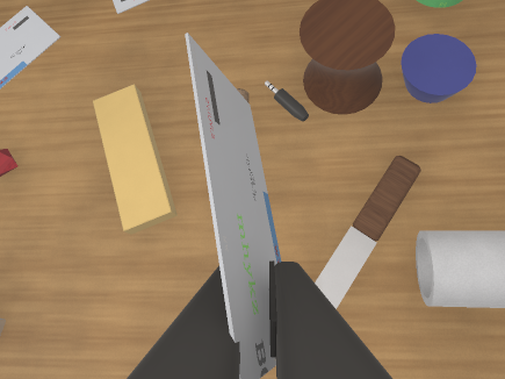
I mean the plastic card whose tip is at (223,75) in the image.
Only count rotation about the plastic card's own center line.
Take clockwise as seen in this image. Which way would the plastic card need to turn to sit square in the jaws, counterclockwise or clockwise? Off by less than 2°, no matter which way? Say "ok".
clockwise
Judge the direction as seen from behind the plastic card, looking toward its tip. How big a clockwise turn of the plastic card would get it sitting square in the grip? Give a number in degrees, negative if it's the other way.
17
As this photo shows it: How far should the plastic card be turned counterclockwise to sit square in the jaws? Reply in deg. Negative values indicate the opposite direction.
-17
